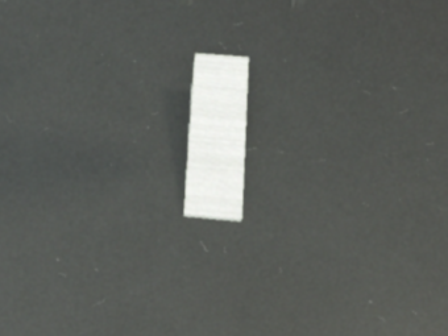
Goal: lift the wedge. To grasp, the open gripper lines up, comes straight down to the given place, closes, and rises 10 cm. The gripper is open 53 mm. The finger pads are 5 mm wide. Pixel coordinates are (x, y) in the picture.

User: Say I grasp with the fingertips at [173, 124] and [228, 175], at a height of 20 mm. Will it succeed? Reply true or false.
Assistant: false
